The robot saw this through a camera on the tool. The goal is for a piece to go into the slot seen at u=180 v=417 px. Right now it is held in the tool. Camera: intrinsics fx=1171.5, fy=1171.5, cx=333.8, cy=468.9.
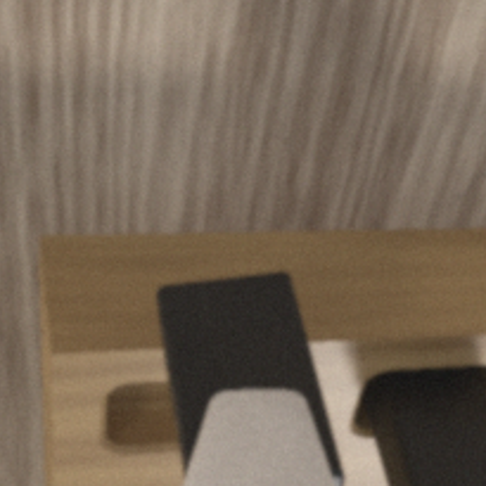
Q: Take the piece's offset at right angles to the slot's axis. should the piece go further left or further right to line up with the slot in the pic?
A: further left
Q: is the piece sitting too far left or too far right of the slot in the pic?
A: too far right
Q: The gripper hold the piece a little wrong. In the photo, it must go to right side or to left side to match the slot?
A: Left side
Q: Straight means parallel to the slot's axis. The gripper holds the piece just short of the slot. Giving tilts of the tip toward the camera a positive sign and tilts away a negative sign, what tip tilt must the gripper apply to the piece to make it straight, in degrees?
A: +3°
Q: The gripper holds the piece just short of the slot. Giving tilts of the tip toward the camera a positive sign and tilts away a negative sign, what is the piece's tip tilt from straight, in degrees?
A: -3°
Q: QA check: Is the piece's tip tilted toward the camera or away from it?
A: The tip is tilted 3° away from the camera.
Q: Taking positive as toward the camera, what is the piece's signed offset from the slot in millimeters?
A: +25.5 mm
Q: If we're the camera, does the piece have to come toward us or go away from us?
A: away from us
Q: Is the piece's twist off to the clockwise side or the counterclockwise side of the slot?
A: counterclockwise
